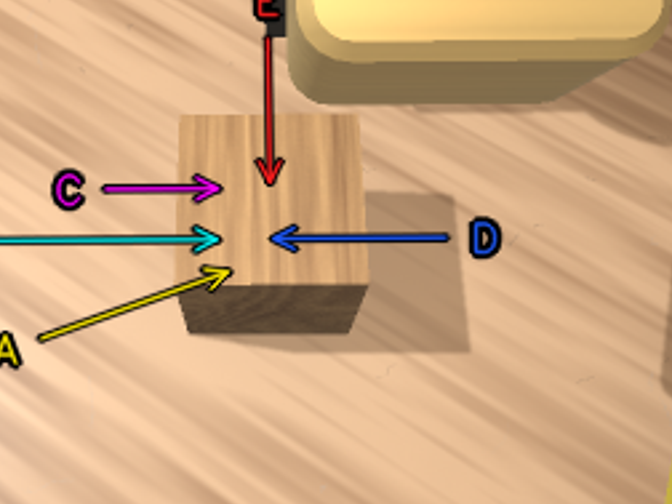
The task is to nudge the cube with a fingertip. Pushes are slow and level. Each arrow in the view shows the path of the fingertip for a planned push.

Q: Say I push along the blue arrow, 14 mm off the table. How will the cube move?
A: It slides along with almost no turn.
